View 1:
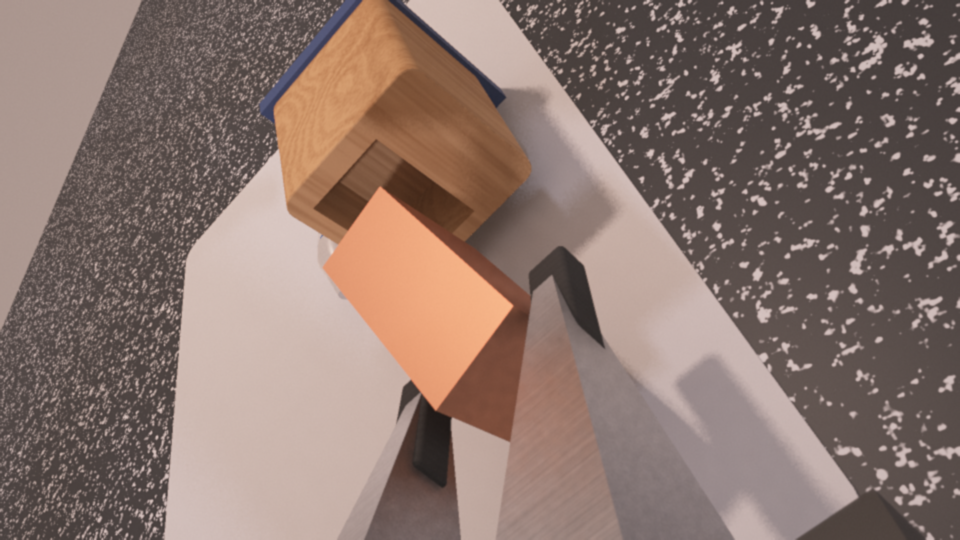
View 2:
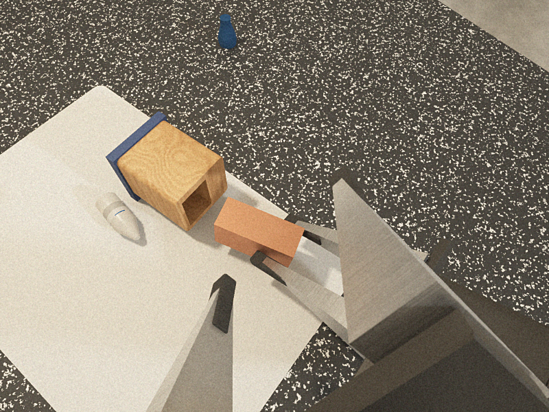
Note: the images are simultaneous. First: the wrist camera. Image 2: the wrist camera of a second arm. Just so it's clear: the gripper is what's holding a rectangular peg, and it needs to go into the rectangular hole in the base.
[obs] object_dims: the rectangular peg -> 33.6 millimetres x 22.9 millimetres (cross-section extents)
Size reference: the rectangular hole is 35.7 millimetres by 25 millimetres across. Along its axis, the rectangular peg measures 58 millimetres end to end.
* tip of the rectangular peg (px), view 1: (402, 257)
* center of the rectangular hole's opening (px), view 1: (396, 209)
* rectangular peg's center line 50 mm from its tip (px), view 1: (510, 366)
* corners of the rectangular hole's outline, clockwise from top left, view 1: (376, 138), (474, 210), (414, 272), (312, 208)
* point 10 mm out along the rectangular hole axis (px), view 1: (403, 230)
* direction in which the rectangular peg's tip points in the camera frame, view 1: [-0.49, -0.44, 0.75]
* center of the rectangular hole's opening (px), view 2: (197, 203)
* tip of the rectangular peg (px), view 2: (221, 219)
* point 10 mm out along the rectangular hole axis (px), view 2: (208, 210)
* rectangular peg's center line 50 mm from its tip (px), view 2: (285, 246)
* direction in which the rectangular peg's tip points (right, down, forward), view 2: [-0.92, -0.38, 0.05]
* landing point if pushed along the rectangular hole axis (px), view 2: (196, 202)
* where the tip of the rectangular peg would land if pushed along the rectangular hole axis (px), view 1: (386, 206)
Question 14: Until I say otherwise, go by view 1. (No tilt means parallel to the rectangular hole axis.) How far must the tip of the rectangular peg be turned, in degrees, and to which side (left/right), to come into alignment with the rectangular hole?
15.7 degrees, right
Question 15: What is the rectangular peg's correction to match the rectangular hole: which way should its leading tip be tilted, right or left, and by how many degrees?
Right, 15.7 degrees
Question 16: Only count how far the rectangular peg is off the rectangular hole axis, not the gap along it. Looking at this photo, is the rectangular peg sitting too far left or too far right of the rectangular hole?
It's sitting too far left.
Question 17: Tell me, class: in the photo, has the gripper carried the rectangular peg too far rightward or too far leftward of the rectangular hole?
It has carried it too far leftward.
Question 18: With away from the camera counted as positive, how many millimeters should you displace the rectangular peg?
1.9 mm
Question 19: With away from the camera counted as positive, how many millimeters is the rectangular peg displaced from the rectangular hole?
-1.9 mm
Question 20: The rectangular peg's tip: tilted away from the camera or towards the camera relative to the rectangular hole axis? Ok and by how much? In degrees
away, 2.9 deg
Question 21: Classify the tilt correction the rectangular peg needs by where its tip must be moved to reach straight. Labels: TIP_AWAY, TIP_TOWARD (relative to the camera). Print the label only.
TIP_TOWARD
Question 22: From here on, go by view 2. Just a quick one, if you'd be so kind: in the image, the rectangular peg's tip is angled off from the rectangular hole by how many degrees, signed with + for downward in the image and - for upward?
+12.1°
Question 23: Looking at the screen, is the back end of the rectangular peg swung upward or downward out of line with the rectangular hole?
upward
